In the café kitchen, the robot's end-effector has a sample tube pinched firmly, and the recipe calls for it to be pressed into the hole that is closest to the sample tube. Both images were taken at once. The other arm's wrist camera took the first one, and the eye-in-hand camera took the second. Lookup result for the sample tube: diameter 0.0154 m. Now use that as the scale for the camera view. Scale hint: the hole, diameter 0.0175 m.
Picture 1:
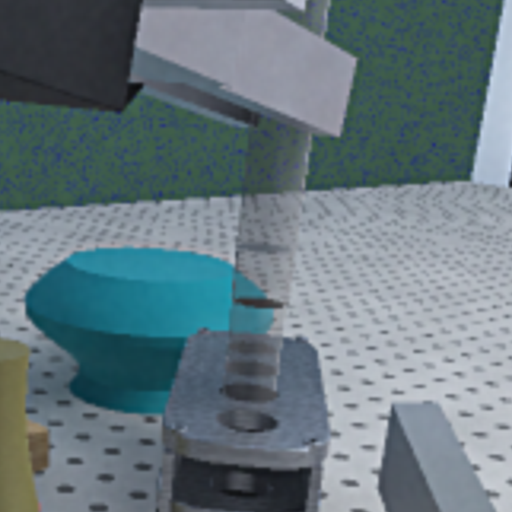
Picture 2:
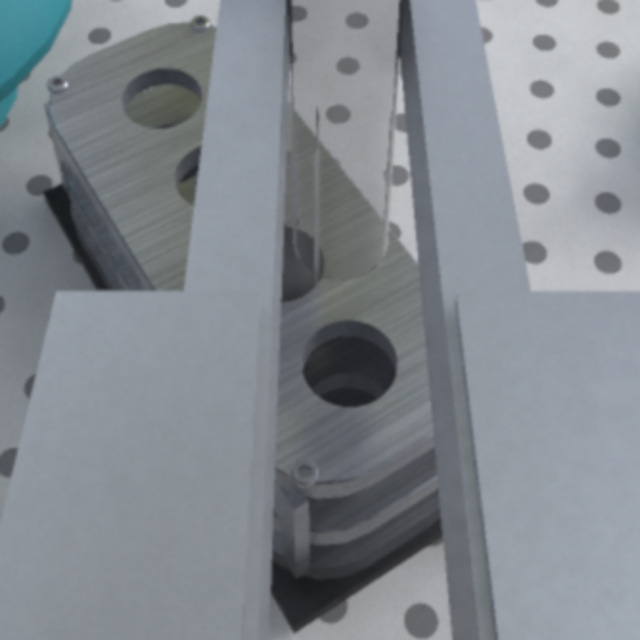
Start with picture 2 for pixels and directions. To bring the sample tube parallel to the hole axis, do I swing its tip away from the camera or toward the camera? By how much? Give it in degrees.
Away, 1°
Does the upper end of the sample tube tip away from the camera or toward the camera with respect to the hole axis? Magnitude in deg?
Away, 1°
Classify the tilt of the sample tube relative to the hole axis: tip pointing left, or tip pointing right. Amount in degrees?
0°
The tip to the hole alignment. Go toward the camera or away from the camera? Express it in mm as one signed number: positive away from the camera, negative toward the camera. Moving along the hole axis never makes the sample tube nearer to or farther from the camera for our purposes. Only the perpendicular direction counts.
-3.1
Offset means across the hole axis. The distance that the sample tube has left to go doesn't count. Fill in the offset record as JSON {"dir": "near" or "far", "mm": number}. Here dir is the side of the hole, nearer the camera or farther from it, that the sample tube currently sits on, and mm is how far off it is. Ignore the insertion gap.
{"dir": "far", "mm": 3.1}
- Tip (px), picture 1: (259, 302)
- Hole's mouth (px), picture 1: (247, 420)
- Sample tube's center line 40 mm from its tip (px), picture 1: (278, 145)
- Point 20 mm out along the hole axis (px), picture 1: (254, 350)
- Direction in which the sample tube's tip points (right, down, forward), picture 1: [-0.07, 0.93, 0.37]
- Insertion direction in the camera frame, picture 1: [-0.05, 0.92, 0.38]
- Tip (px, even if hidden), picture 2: (340, 243)
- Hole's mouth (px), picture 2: (349, 362)
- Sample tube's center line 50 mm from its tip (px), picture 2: (345, 24)
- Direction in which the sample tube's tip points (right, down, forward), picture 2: [0.00, 0.72, 0.69]
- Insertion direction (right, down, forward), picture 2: [0.00, 0.71, 0.70]
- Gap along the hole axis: 32.1 mm
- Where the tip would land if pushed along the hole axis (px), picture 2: (338, 346)
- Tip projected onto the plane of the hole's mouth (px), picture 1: (247, 416)
